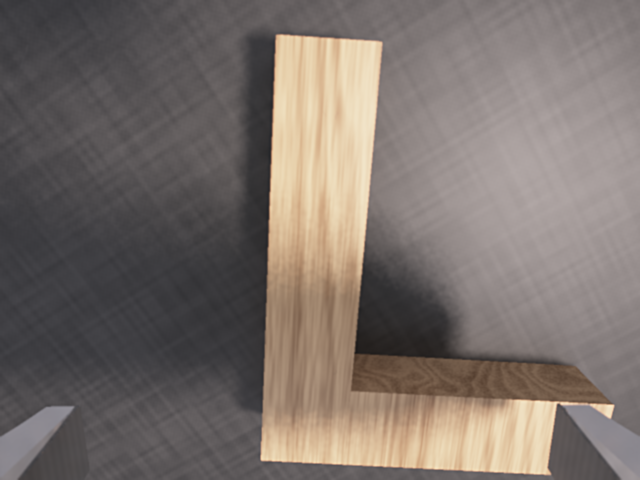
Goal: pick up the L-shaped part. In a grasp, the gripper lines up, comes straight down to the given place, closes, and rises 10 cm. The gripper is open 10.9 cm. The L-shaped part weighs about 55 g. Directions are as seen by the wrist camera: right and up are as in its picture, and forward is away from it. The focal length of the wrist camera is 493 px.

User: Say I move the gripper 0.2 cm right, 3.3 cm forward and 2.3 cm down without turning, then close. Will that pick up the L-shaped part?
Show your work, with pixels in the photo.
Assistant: Open fingertips: [142, 469] and [505, 467]
Their height above the table: 1.5 cm
Way in: a finger hits the L-shaped part at [515, 472].
Answer: No.
